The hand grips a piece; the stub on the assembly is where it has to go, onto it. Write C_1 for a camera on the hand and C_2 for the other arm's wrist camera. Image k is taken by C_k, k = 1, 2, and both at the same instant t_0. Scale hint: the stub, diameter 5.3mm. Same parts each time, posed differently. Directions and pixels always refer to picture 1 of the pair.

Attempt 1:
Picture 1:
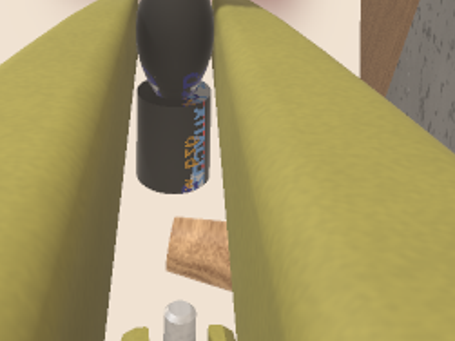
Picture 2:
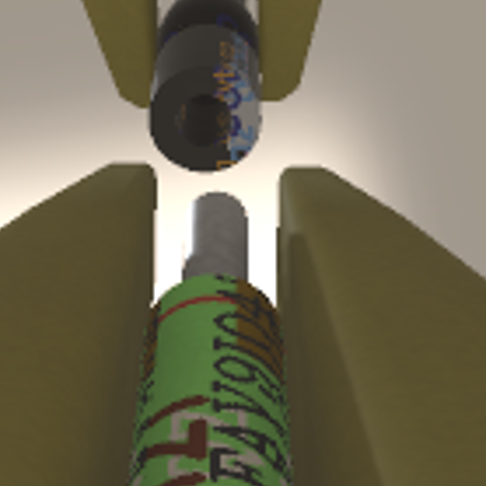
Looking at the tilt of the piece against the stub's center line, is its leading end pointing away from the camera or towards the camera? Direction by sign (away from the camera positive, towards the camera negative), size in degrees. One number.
0
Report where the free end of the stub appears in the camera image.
(180, 308)

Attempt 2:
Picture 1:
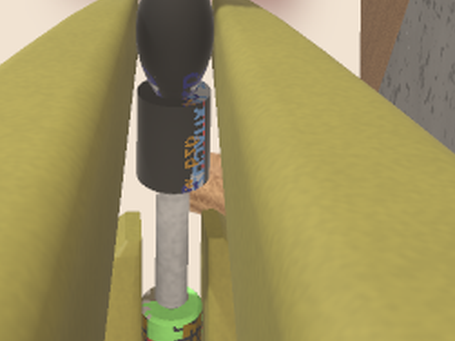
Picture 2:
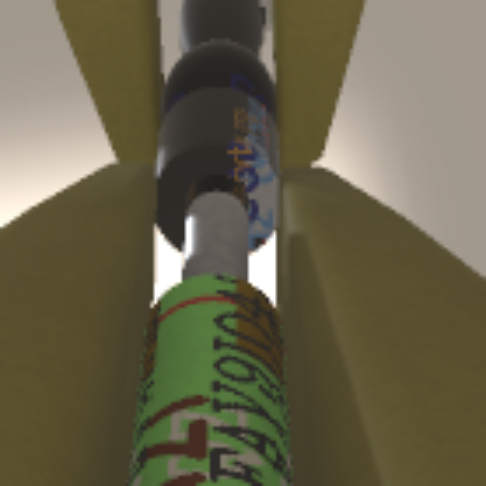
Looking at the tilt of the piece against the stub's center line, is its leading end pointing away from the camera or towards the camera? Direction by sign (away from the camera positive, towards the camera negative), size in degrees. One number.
0
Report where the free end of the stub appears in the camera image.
(172, 188)

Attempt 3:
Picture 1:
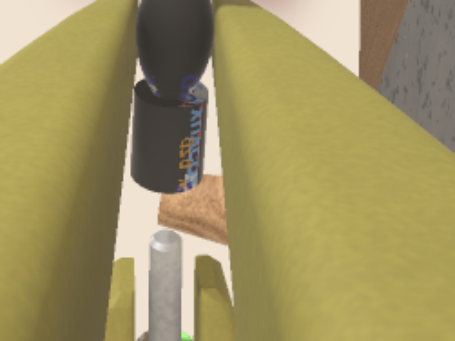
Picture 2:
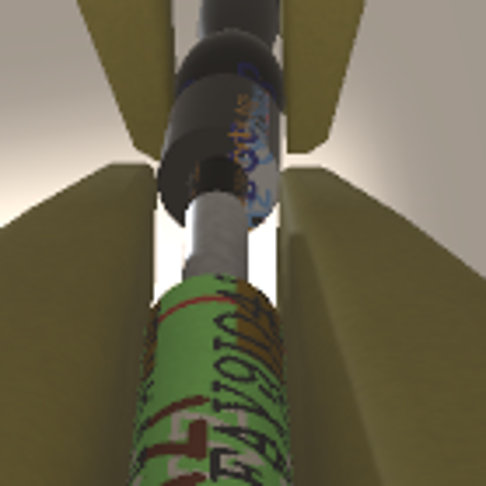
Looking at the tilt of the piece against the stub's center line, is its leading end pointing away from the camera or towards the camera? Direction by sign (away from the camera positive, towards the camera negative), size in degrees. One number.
0
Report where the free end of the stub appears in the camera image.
(165, 236)

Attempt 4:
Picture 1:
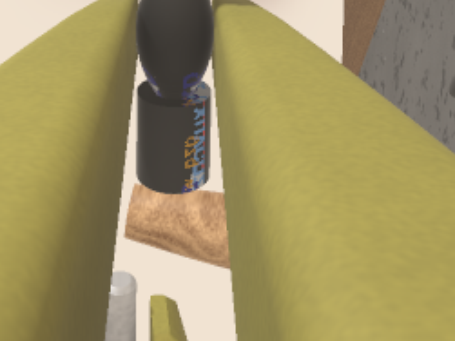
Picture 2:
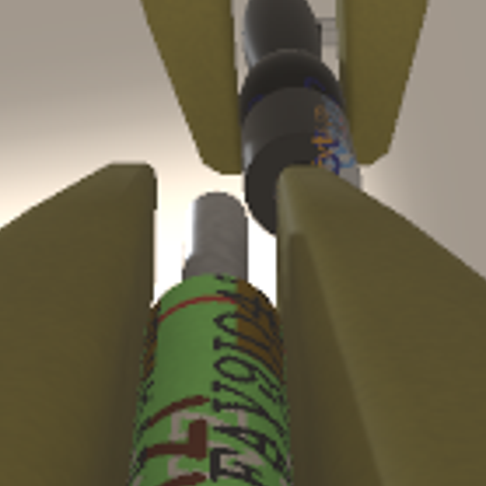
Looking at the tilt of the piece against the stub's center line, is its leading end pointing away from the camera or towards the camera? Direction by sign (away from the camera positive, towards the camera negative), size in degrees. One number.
-2
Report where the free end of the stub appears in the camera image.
(119, 279)
